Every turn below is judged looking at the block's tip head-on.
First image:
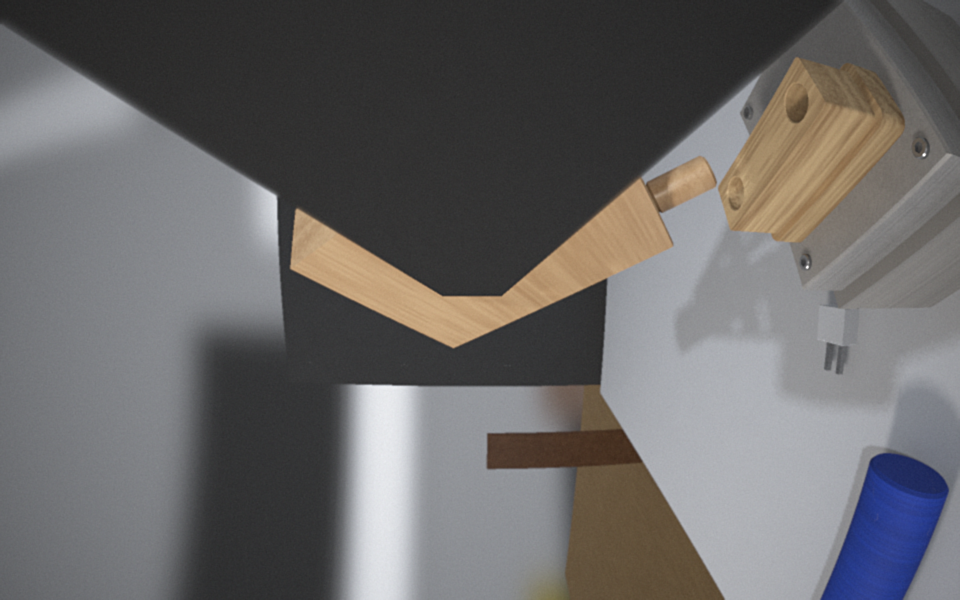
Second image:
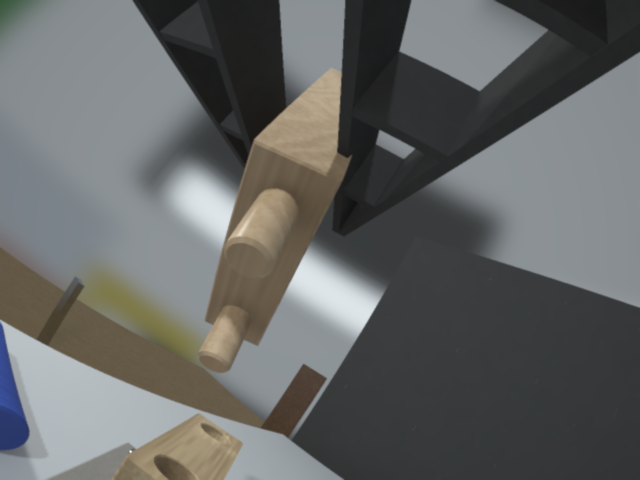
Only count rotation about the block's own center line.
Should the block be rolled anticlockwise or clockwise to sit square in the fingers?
anticlockwise
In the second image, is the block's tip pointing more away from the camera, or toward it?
toward
